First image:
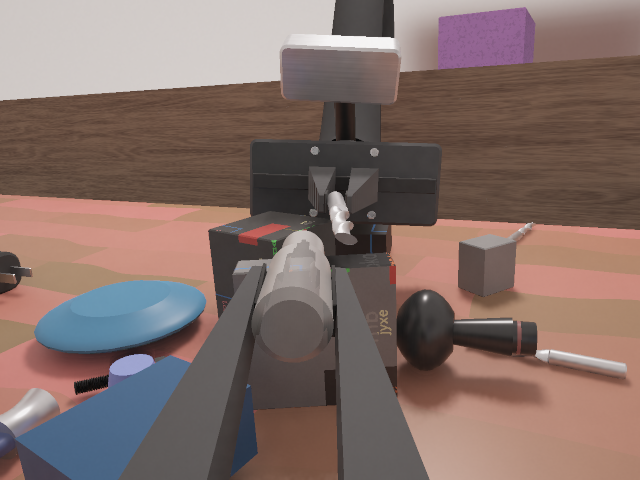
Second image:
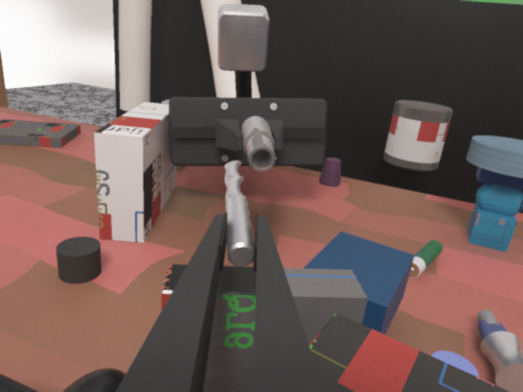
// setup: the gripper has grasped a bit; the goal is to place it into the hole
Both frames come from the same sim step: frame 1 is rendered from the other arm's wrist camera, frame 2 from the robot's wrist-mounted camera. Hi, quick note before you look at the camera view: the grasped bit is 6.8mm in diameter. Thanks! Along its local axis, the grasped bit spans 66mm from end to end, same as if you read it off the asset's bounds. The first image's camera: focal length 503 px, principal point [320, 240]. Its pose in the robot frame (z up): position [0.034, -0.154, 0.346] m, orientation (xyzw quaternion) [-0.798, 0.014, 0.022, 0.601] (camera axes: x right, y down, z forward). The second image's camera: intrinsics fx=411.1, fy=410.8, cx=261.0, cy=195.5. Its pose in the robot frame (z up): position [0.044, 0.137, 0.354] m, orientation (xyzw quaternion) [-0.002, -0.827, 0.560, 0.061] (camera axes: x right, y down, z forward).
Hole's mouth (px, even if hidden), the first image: [303, 250]
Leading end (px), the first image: [346, 238]
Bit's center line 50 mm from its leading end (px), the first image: [337, 206]
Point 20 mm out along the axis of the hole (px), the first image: [305, 233]
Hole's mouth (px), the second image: [262, 159]
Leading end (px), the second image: [233, 164]
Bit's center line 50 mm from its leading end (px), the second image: [238, 224]
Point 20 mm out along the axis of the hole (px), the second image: [265, 176]
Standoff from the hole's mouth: 9.8 mm
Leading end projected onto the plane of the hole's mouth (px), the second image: [232, 156]
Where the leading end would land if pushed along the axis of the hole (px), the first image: [347, 247]
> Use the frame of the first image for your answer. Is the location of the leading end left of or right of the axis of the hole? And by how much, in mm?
Right, 12.0 mm
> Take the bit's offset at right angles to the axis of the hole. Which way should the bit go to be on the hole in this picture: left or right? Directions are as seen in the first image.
left
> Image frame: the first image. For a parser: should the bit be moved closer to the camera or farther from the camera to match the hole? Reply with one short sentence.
It should be moved farther from the camera.
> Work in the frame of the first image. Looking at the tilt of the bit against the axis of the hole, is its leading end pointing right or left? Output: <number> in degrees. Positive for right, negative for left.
1
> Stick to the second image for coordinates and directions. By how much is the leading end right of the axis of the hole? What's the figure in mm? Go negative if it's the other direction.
-11.7
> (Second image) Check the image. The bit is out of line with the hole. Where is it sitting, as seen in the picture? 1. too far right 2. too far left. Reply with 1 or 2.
2
